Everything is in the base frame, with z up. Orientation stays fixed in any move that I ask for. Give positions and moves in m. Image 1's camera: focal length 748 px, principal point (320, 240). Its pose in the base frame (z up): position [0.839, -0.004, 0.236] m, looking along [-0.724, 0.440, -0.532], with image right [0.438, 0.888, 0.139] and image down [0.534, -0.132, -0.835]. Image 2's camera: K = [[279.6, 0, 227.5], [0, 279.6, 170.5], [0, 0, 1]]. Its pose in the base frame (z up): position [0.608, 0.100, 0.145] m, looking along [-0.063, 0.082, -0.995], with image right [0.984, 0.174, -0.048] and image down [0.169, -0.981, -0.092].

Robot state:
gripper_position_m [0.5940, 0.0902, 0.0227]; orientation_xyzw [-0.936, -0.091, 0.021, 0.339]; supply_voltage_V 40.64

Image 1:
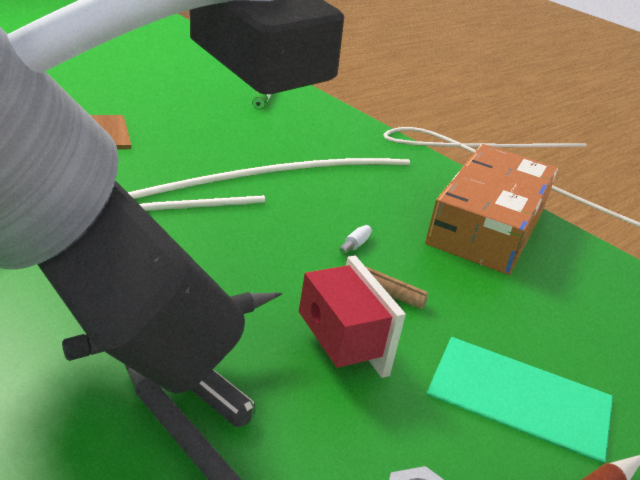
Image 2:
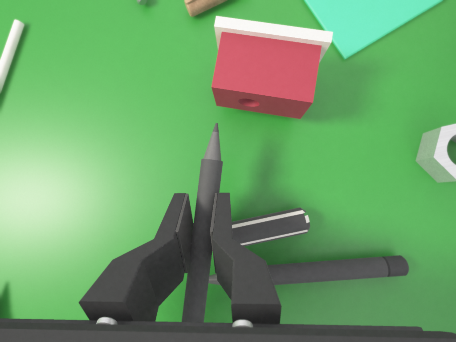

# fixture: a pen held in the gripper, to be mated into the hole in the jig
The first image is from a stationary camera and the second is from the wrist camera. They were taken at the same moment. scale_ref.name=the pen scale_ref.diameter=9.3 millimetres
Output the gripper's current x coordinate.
0.5940
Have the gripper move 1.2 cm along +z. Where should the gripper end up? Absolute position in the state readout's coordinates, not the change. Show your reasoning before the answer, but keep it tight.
Now at [0.5940, 0.0902, 0.0227]
Move by [0.0000, 0.0000, 0.0120]
x: 0.5940 + 0.0000 = 0.5940
y: 0.0902 + 0.0000 = 0.0902
z: 0.0227 + 0.0120 = 0.0347
So: [0.5940, 0.0902, 0.0347]
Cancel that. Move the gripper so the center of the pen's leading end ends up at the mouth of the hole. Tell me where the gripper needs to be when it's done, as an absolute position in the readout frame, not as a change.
[0.6058, 0.1029, 0.0178]
